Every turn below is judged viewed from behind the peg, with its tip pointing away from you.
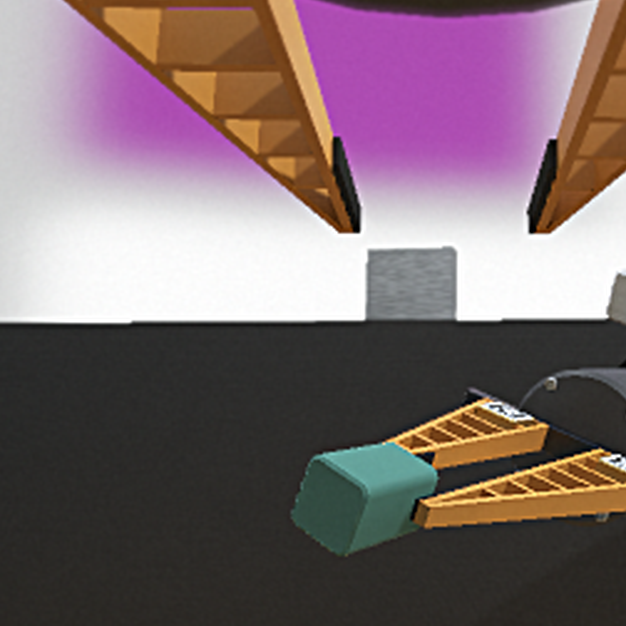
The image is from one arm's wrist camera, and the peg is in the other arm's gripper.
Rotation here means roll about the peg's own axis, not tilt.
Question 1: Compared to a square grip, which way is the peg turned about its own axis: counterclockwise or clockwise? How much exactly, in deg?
4.8° counterclockwise
